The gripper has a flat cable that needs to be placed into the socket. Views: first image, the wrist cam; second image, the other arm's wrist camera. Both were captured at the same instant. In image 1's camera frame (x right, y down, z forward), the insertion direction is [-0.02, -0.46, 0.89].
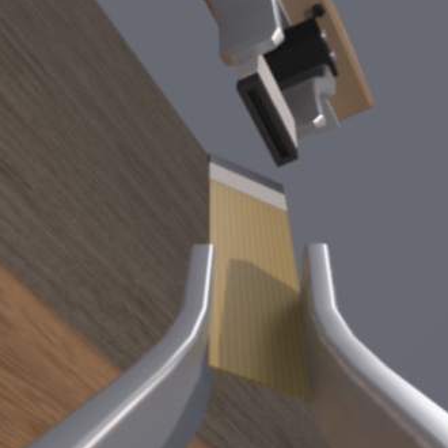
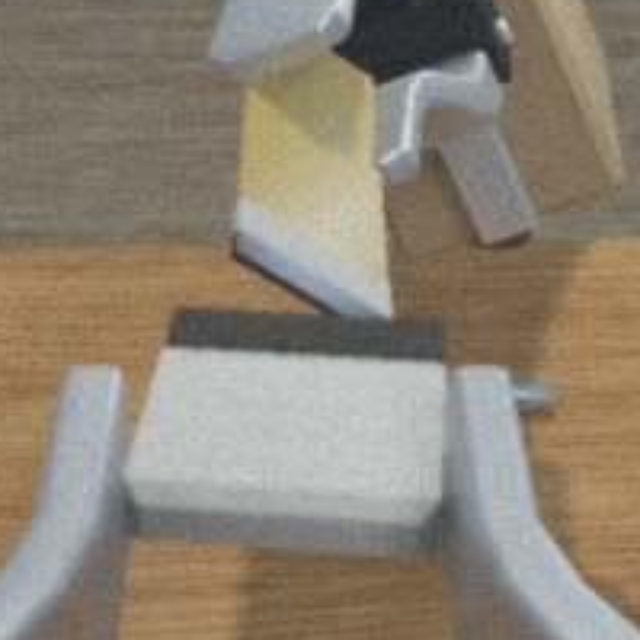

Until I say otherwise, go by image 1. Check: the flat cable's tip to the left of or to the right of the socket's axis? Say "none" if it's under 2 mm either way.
Left

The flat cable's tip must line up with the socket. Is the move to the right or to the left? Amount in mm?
Right, 5 mm

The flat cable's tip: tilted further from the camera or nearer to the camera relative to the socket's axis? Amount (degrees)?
Nearer, 4°

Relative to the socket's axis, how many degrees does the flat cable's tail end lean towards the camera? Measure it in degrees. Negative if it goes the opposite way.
-4

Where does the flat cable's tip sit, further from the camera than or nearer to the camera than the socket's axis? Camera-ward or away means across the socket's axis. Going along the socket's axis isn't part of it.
Further

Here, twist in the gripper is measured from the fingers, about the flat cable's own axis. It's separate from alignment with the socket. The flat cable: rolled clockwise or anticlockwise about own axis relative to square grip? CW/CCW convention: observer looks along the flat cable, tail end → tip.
Clockwise

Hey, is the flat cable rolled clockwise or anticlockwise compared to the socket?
Anticlockwise

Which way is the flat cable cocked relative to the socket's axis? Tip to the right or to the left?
Left

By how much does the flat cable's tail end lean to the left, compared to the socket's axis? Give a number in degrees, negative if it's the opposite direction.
-3
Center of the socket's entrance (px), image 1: (268, 124)
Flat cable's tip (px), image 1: (245, 170)
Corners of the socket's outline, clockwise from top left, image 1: (246, 92), (254, 88), (289, 156), (281, 159)
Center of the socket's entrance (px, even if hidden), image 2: (309, 341)
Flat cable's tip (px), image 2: (313, 301)
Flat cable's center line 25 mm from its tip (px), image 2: (313, 170)
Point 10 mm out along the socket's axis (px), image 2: (320, 278)
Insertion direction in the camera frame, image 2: [-0.10, 0.47, -0.88]
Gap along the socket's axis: 16 mm
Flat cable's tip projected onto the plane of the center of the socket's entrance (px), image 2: (297, 400)
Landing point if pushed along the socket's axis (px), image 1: (246, 138)
